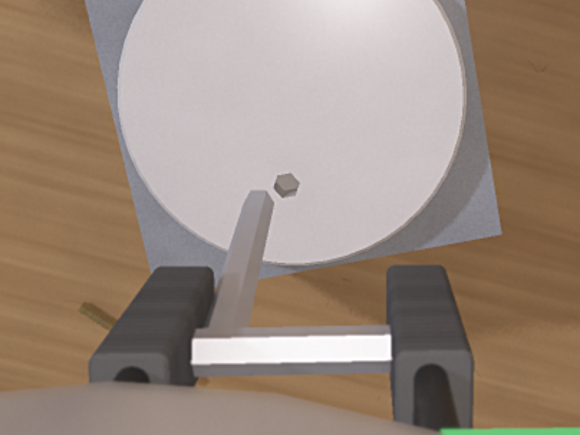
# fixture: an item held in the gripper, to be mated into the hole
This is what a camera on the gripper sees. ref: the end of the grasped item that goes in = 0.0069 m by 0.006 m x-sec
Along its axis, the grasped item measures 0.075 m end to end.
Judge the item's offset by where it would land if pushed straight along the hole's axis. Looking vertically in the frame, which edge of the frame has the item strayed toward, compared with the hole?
The top edge
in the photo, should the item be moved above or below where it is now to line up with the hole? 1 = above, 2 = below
2
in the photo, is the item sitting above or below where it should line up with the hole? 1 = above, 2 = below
1
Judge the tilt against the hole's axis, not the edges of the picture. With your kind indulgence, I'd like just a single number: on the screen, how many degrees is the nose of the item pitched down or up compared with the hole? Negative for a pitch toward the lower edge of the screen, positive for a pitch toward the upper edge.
+3°
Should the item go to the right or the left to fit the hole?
It should go to the right.
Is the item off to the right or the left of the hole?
It's off to the left.
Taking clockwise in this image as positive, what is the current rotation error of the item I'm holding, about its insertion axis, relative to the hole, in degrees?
+10°
